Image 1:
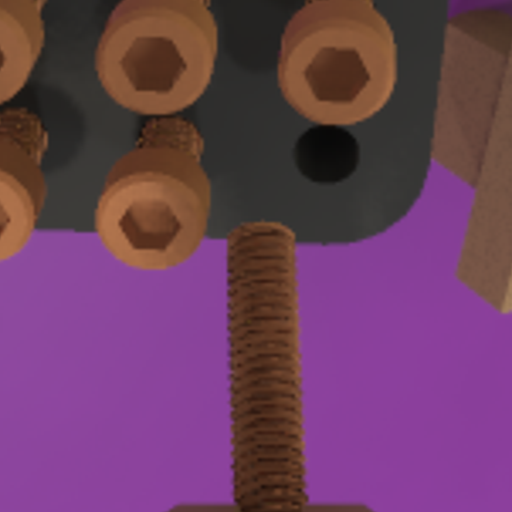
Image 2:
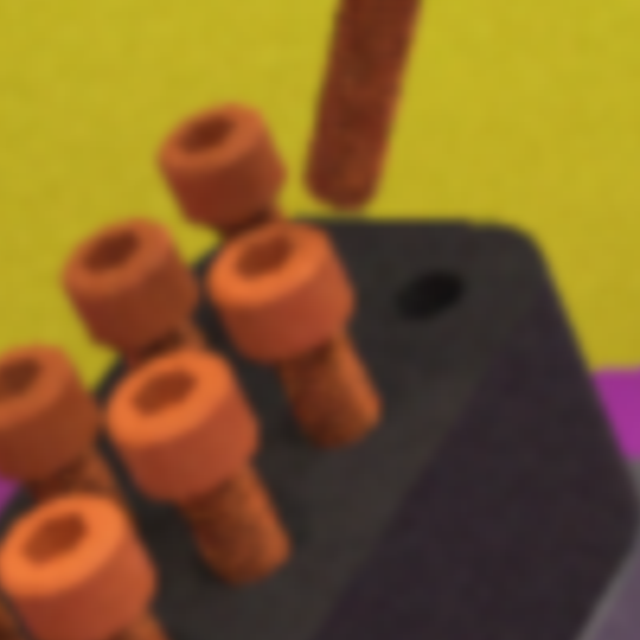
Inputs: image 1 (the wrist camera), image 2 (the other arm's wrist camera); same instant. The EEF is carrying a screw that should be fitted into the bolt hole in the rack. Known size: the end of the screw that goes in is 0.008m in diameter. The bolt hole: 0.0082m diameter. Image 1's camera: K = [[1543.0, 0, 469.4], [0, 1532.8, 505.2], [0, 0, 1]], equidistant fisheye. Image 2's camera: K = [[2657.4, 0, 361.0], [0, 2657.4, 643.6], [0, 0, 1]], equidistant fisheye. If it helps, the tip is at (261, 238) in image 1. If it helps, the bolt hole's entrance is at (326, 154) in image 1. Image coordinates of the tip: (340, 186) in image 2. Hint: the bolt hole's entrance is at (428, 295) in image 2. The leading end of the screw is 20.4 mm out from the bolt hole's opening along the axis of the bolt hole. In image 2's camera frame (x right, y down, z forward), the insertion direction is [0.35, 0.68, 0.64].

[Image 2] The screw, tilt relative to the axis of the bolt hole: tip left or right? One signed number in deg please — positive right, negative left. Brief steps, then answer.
Tip at (340, 186)
20 mm back along its center line: (373, 34)
If it were straight, that would be at (265, 23)
The difference has a component of 92.8 px right
At about 10.56 px/mm, that's 92.8 / 10.56 = 8.8 mm
Its rear end leans asin(8.8 / 20) = 26° that way, so its tip points left
Answer: -26
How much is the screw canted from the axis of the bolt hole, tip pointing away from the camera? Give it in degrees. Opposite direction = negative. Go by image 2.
+18
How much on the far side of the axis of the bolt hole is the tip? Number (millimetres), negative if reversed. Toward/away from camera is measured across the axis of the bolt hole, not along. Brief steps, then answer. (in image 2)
Image 2: tip at (340, 186), bolt hole at (428, 295)
Image 1: tip at (261, 238), bolt hole at (326, 154)
Let g be the gap along the axis, d the offset away from image 2's camera, and s the offset to the right in image 2
s ≈ -3.6 mm
In image 2 it looks 13.5 mm out along the axis: 0.83 g + 0.56 d = 13.5
In image 1 it looks 9.7 mm out along the axis: 0.42 g - 0.59 d + 0.69 s = 9.7
Solving: g = 20.4 mm, d = -6.1 mm
Answer: -6.1
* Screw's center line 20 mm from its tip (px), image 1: (266, 398)
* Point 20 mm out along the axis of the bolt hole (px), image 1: (323, 229)
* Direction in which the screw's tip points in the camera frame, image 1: [-0.09, -0.93, 0.35]
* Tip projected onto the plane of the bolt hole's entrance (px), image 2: (409, 339)
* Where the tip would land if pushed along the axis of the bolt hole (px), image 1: (269, 161)
